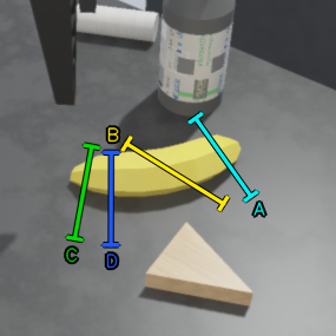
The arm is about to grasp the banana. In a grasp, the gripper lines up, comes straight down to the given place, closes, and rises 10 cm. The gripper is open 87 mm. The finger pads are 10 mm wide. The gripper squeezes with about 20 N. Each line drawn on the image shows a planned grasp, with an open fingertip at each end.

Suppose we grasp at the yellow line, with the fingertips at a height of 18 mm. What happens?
It slips out of the fingers as they lift.
